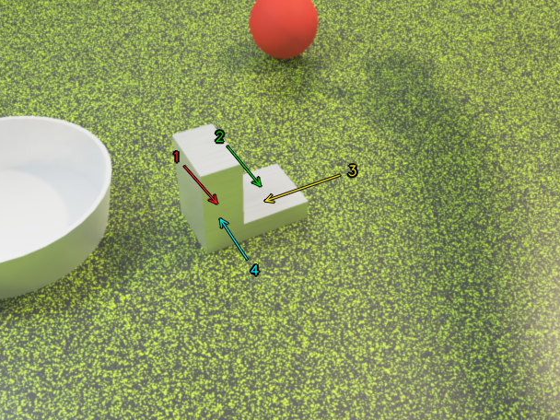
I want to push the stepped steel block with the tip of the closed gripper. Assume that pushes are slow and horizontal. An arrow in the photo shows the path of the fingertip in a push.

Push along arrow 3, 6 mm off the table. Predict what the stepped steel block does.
It slides along with almost no turn.
